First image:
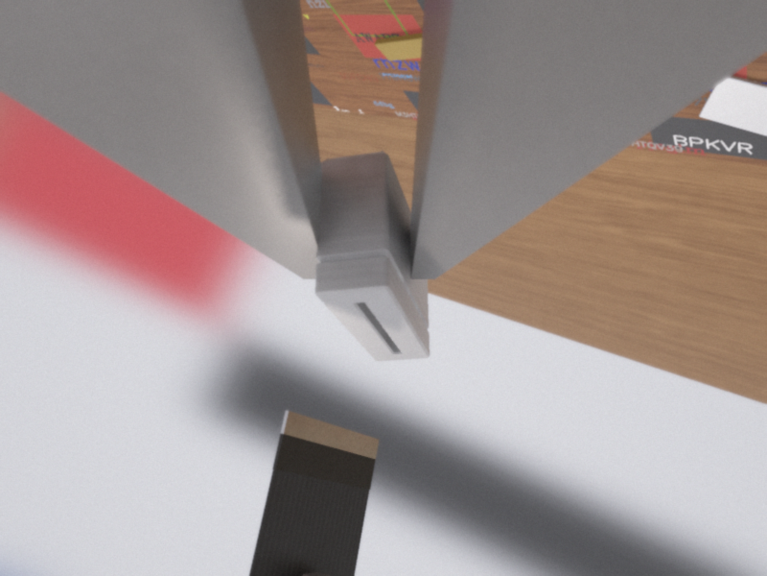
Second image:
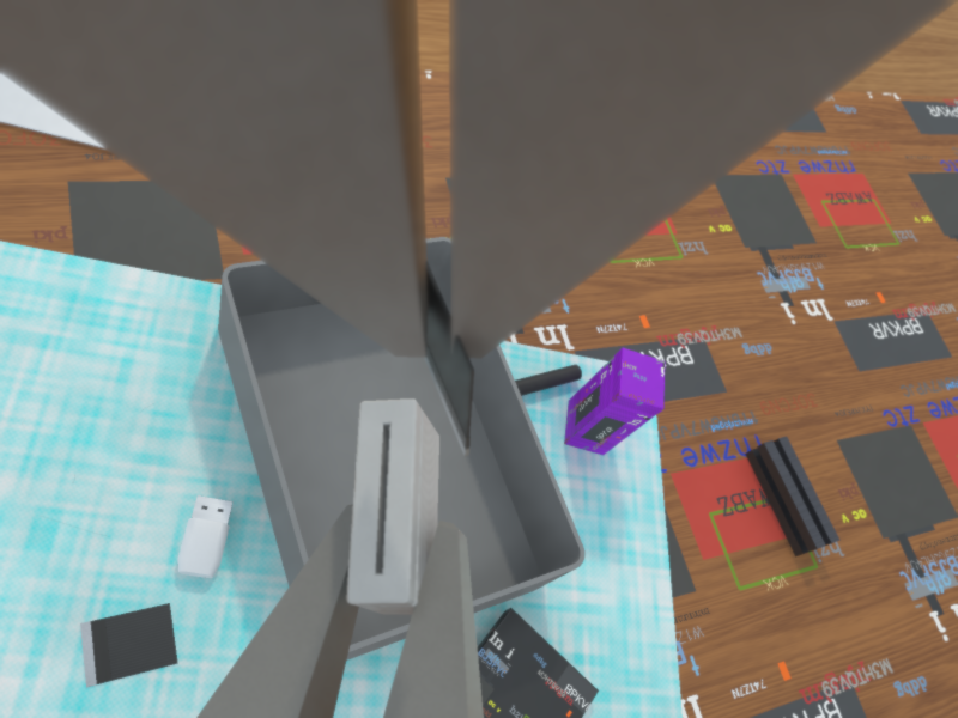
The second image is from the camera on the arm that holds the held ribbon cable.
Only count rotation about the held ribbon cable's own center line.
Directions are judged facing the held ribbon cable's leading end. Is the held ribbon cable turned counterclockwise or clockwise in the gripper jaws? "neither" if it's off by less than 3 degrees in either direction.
clockwise
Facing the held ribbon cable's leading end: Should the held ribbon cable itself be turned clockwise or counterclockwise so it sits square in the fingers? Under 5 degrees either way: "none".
counterclockwise
